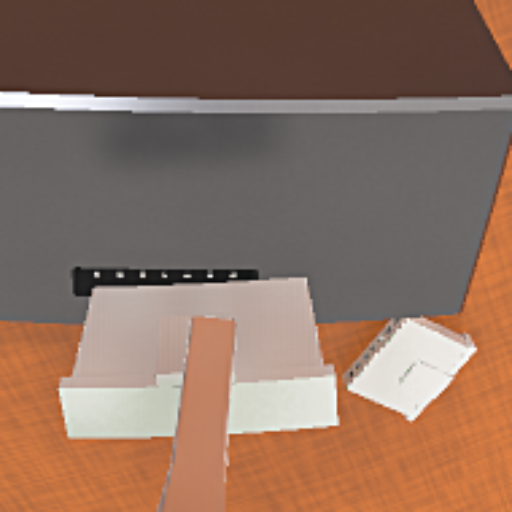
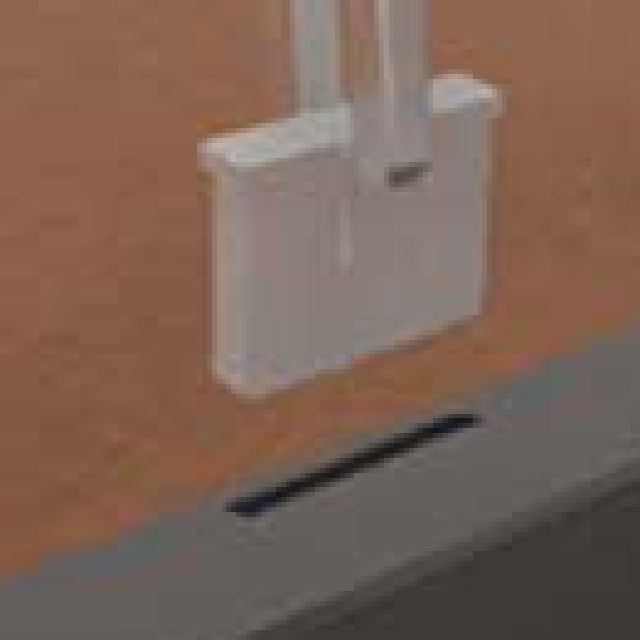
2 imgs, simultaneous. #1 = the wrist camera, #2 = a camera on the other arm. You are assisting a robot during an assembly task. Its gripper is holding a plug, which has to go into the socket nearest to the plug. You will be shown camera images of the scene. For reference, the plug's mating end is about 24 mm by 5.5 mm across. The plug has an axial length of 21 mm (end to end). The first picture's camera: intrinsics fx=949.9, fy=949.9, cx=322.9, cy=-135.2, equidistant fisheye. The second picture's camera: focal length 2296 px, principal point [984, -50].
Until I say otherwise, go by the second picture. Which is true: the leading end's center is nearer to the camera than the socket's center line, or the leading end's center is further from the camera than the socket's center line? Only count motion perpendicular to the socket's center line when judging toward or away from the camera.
nearer
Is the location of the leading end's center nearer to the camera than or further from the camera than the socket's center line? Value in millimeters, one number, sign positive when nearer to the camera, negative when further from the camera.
13
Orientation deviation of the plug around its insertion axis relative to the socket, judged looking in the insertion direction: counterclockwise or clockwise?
counterclockwise
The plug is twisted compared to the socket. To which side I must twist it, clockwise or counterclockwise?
Clockwise
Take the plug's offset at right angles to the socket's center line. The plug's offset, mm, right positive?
2 mm
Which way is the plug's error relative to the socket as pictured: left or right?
Right
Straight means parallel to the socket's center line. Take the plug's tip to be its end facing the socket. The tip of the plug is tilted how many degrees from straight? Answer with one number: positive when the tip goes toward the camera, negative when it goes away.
-17°
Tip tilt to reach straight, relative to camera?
17° toward the camera.
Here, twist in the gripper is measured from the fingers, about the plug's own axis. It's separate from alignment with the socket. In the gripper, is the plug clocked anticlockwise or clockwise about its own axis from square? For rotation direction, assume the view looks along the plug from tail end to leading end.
anticlockwise
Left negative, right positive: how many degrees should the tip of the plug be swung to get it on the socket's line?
12°
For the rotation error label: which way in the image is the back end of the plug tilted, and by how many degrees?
Right, 12°
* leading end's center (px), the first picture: [201, 303]
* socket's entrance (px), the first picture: [165, 284]
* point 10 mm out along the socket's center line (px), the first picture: [167, 342]
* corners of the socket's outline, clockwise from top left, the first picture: [70, 267], [259, 269], [256, 297], [73, 296]
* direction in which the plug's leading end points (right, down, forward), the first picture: [-0.11, -0.06, 0.99]
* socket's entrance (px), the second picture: [358, 462]
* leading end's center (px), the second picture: [353, 343]
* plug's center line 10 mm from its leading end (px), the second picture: [355, 238]
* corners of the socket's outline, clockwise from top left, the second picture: [219, 508], [457, 411], [489, 418], [249, 518]
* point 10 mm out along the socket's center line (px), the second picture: [334, 358]
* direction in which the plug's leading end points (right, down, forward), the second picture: [-0.11, 0.94, 0.32]
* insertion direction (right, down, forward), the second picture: [0.18, 0.98, 0.12]
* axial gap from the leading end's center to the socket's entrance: 14 mm
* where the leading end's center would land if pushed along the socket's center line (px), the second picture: [387, 496]
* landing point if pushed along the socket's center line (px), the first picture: [195, 219]
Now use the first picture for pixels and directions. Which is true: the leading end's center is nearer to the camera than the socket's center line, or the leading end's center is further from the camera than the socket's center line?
nearer
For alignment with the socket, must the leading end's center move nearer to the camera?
no
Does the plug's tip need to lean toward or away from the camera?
It needs to lean toward the camera.
